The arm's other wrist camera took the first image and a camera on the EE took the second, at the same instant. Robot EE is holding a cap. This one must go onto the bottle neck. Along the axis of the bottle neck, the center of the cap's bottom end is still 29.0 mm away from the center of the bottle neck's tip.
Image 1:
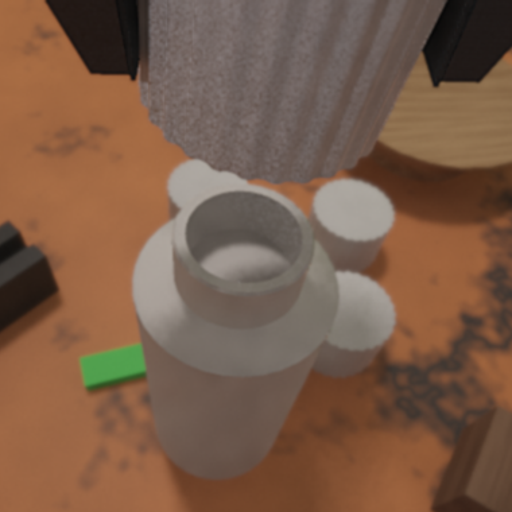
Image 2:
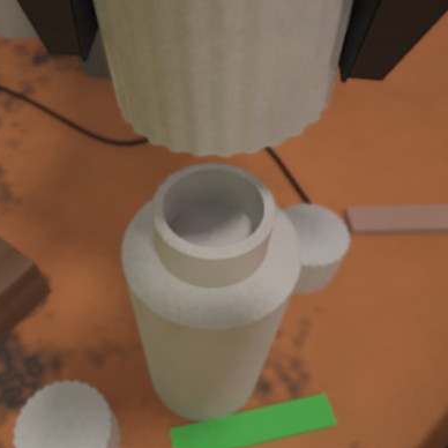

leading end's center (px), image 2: (222, 83)
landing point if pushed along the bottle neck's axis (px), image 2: (214, 206)
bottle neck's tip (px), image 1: (244, 234)
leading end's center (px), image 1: (262, 93)
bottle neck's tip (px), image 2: (213, 206)
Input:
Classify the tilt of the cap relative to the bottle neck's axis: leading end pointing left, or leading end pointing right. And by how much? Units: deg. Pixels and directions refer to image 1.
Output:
left, 4°
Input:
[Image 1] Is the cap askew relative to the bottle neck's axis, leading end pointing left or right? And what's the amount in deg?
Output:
left, 4°
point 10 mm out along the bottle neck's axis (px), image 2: (215, 171)
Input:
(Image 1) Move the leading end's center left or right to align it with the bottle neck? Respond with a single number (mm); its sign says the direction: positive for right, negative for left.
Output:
0
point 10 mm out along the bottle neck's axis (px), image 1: (250, 195)
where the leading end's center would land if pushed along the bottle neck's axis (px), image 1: (242, 233)
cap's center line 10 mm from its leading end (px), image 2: (221, 16)
